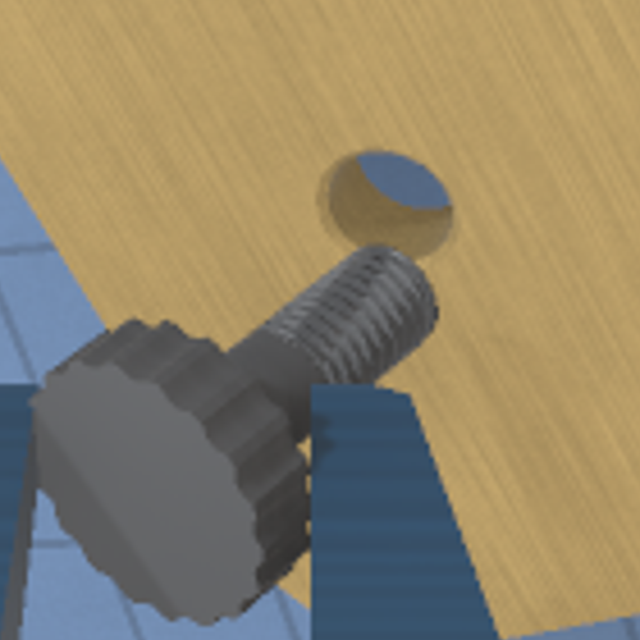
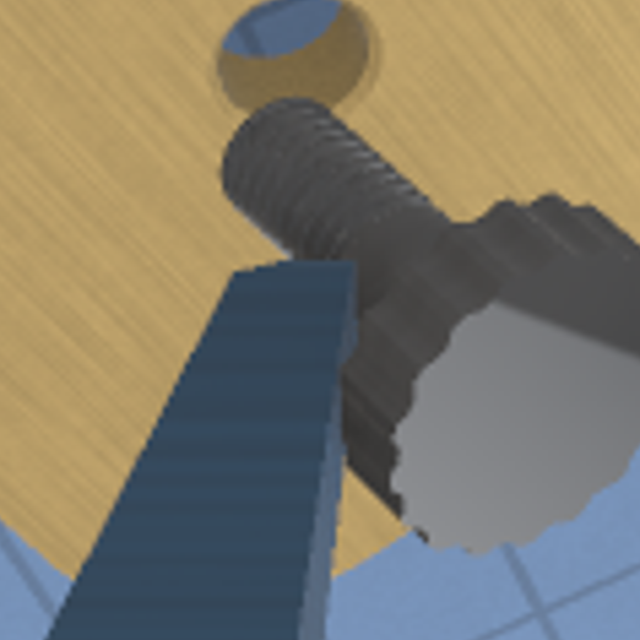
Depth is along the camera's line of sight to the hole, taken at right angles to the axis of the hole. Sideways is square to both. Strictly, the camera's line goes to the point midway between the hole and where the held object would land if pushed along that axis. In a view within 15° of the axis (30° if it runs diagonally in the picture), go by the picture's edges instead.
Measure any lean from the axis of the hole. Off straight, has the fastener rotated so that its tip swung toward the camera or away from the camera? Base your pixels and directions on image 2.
Toward the camera
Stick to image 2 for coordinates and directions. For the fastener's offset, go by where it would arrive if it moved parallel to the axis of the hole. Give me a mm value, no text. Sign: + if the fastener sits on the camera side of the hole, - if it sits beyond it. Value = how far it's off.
0.9
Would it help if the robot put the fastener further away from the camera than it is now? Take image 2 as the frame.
Yes
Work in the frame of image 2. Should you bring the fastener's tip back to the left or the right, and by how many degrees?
The right, 19°
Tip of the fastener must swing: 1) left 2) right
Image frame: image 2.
2
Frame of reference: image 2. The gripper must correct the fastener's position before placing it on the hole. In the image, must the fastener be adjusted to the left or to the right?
To the right
